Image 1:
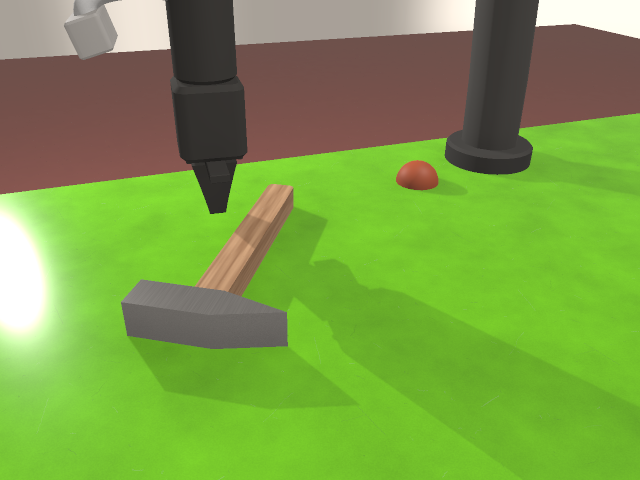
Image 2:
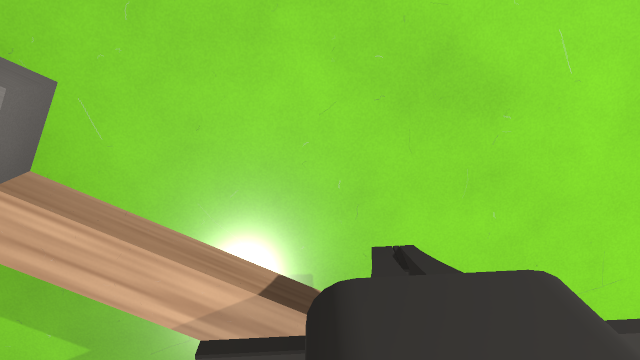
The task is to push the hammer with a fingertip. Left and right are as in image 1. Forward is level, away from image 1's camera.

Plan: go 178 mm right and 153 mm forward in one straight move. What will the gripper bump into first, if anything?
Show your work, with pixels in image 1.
Path of the gripper's tip: [217, 210] to [409, 146]
Height above the table: 18 mm to 18 mm
After 31 mm, a finger hits the hammer at [257, 200].
Answer: The hammer
